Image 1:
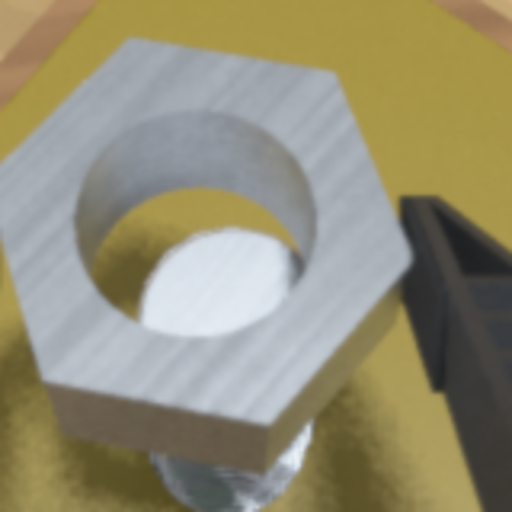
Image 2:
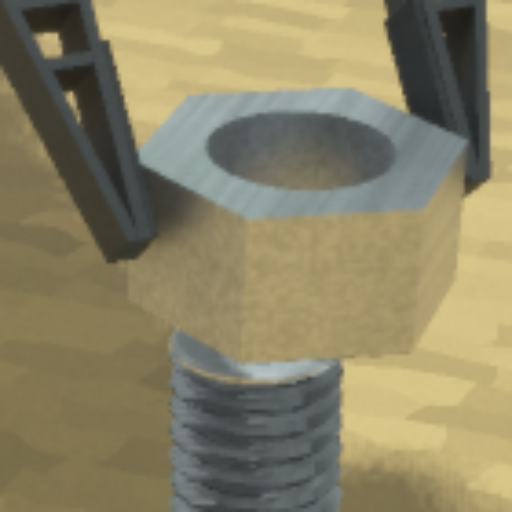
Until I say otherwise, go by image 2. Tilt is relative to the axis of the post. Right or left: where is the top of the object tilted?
right
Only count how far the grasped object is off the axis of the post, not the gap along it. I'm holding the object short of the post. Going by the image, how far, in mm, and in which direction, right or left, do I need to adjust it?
5 mm, left
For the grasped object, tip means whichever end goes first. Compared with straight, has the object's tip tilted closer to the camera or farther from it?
Farther from the camera.
